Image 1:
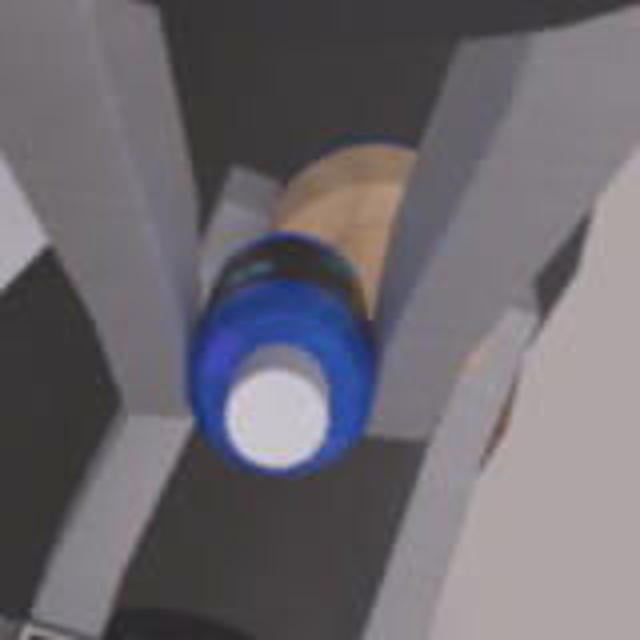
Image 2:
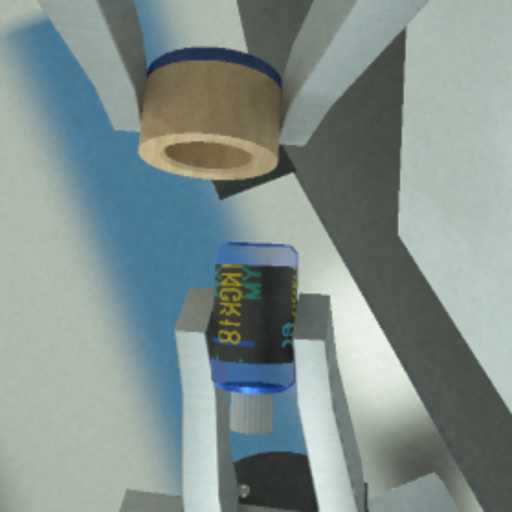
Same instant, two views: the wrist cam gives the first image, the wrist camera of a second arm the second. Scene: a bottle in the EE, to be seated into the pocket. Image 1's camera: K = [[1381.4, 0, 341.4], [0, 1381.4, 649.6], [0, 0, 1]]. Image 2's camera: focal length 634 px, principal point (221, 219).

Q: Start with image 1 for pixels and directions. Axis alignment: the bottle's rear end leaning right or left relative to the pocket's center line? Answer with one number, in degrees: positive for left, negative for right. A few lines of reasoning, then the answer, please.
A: Leading end at (288, 310)
50 mm back along its center line: (277, 409)
If it were straight, that would be at (275, 464)
The difference has a component of 2.9 px right
At about 7.92 px/mm, that's 2.9 / 7.92 = 0.4 mm
Its rear end leans asin(0.4 / 50) = 0° that way
Final answer: 0

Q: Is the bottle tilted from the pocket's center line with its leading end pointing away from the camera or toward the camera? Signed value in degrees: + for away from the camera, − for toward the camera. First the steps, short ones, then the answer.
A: Leading end at (288, 310)
50 mm back along its center line: (277, 409)
If it were straight, that would be at (275, 464)
The difference has a component of 52.5 px toward the camera
At about 7.12 px/mm, that's 52.5 / 7.12 = 7.4 mm
Its rear end leans asin(7.4 / 50) = 9° that way, so its leading end points away from the camera
Final answer: 9

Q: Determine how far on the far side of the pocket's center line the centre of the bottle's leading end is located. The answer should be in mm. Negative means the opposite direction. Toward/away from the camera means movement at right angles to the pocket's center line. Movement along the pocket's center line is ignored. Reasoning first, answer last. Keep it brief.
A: Image 1: leading end at (288, 310), pocket at (377, 304)
Image 2: leading end at (257, 244), pocket at (207, 158)
Let g be the gap along the axis, d the offset away from image 1's camera, and s the offset to the right in image 1
s ≈ -14.8 mm
In image 1 it looks 0.1 mm out along the axis: 0.38 g + 0.92 d + 0.07 s = 0.1
In image 2 it looks 24.3 mm out along the axis: 0.95 g - 0.3 d + 0.11 s = 24.3
Solving: g = 24.5 mm, d = -8.9 mm
Final answer: -8.9

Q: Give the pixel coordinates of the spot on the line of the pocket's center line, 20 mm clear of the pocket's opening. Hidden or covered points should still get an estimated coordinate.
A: (379, 351)

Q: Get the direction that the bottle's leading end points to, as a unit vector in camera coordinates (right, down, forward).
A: [-0.01, -0.46, 0.89]

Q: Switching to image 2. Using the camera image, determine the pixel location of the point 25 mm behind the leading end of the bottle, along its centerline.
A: (254, 328)

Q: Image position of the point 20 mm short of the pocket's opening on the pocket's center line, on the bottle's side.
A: (202, 222)

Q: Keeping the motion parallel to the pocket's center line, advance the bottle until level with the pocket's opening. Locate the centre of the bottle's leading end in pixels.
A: (262, 166)

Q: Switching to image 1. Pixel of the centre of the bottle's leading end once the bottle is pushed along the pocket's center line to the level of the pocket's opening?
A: (292, 254)

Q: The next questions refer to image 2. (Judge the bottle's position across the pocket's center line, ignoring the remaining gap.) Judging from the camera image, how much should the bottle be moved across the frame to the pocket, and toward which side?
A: 16.7 mm toward the left
